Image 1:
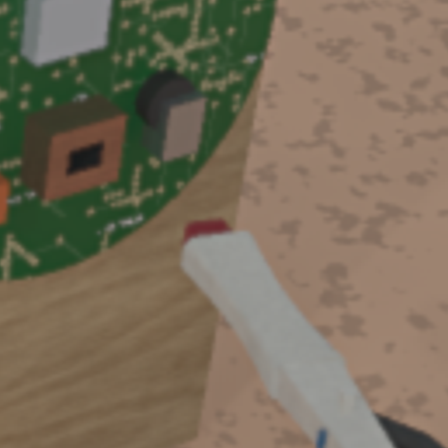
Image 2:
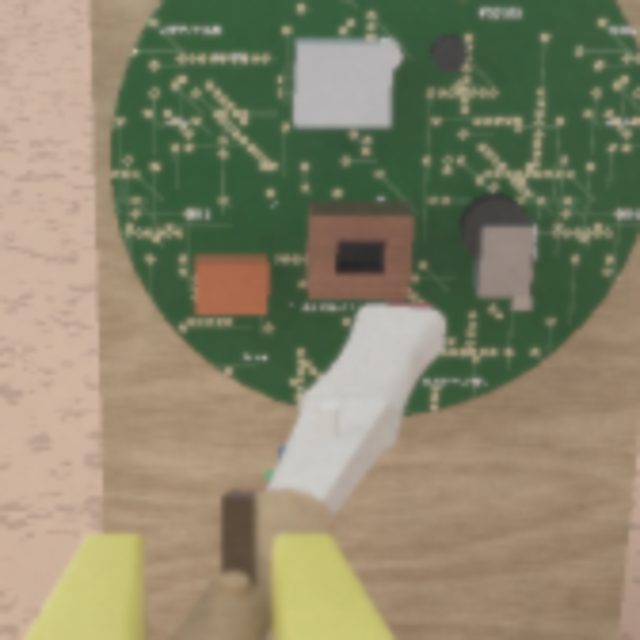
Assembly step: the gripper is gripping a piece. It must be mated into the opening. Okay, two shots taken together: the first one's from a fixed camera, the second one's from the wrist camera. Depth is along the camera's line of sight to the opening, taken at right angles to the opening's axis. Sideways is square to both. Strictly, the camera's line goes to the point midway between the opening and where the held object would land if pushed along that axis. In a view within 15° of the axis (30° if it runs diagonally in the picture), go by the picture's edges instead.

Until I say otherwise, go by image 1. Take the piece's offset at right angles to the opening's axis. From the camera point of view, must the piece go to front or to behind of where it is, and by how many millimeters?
To front, 3 mm
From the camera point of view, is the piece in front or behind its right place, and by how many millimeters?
Behind, 3 mm
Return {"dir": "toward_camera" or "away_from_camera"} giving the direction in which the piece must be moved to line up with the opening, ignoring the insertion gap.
{"dir": "toward_camera"}
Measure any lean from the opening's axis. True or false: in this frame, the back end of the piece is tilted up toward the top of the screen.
False
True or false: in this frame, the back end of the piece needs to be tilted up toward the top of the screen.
True
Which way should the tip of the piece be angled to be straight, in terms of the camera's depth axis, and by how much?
Toward the camera, 11.9°
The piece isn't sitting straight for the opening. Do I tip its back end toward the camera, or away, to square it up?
Away
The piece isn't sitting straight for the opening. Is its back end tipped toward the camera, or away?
Toward
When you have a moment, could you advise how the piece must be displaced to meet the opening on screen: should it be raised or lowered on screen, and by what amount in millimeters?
Lowered, 2 mm
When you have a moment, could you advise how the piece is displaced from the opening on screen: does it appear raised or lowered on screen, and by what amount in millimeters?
Raised, 2 mm
